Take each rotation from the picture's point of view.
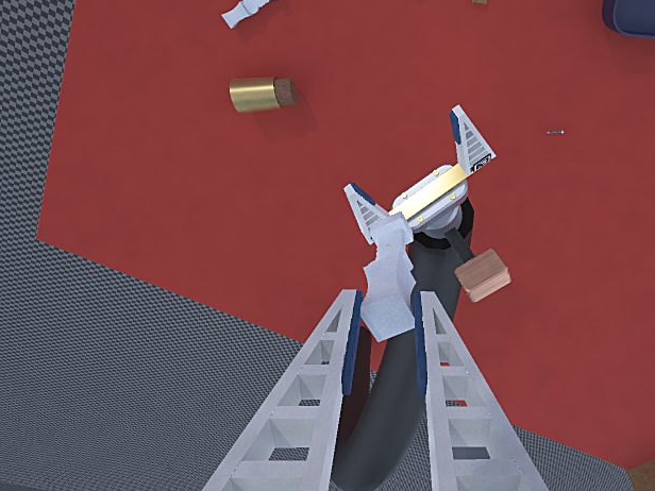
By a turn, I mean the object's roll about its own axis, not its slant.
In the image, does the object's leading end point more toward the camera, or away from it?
away
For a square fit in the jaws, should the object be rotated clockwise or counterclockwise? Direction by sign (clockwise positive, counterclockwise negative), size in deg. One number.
28
